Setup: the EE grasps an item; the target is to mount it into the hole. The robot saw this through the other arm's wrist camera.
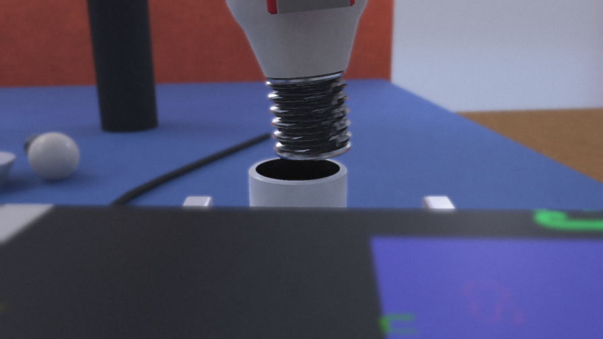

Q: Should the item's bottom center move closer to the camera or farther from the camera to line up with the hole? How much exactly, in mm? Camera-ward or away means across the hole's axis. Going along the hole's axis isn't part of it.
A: 2 mm farther
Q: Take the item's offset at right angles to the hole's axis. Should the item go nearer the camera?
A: No
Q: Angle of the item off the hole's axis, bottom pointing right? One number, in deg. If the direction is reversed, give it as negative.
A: 5.0
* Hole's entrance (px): [297, 168]
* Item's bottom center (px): [313, 150]
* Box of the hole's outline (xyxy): [255, 157, 339, 180]
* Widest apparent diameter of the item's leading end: 72 px
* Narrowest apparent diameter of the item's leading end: 19 px
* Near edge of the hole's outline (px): [297, 180]
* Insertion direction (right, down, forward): [0.01, 0.96, 0.28]
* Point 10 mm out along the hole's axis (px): [297, 123]
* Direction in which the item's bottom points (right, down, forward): [0.10, 0.95, 0.29]
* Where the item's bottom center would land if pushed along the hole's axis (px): [313, 170]
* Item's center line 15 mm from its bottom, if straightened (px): [312, 80]
